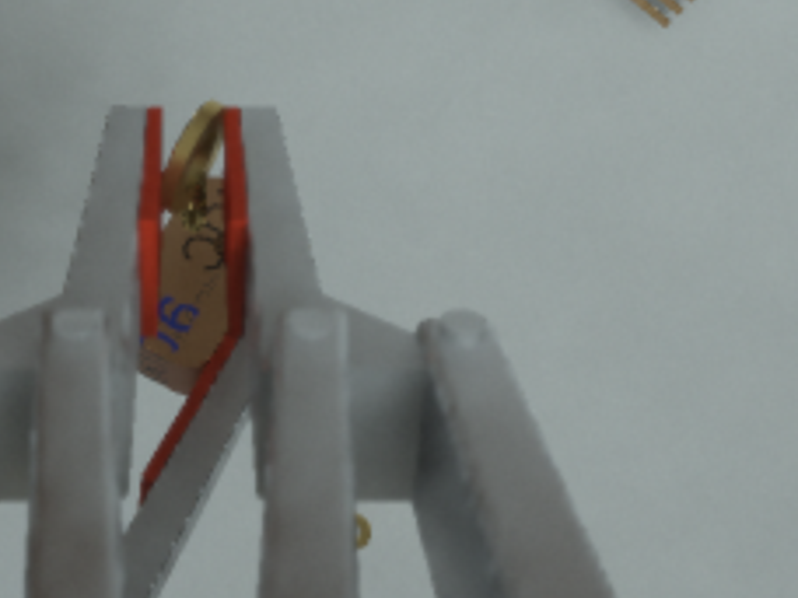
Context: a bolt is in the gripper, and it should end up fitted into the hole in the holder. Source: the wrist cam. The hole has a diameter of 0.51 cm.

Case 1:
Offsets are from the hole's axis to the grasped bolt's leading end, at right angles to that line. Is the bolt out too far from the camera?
Yes
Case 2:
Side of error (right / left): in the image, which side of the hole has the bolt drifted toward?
Left
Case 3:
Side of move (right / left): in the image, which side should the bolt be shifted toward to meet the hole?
Right
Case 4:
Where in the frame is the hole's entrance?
(229, 245)
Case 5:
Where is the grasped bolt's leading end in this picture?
(193, 221)
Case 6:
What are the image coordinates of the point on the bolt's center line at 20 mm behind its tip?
(193, 164)
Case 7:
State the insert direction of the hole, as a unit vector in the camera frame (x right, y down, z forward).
[-0.01, 0.44, 0.90]
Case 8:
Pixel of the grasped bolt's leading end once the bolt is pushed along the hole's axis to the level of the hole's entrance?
(193, 236)
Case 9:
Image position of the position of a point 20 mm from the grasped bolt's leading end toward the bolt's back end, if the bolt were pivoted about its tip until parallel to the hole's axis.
(194, 164)
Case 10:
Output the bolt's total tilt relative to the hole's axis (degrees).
0.2°
